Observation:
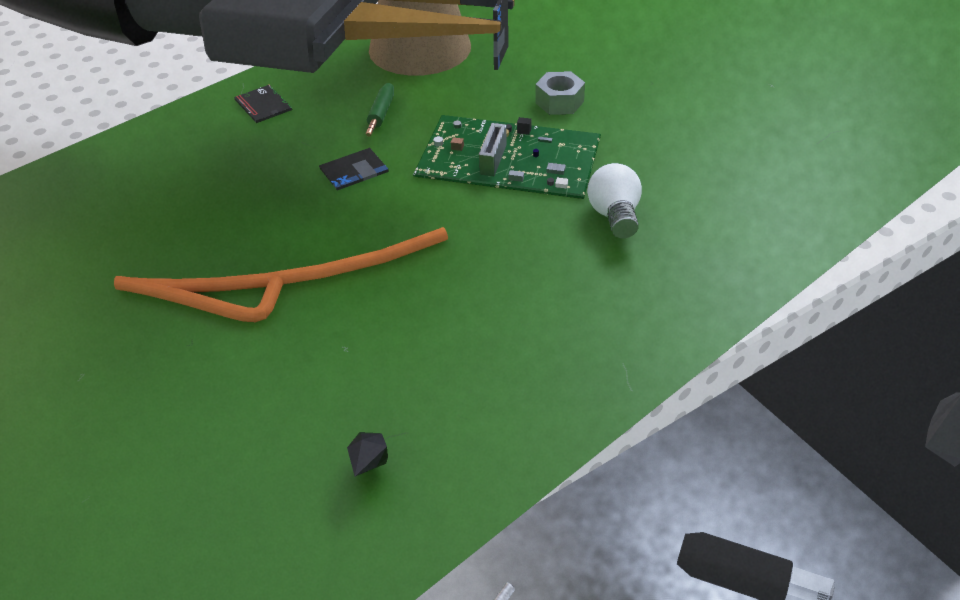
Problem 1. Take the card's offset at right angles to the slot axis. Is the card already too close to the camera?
Yes
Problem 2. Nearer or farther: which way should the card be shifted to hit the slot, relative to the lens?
Farther
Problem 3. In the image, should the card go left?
Yes
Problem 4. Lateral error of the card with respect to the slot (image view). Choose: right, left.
Right
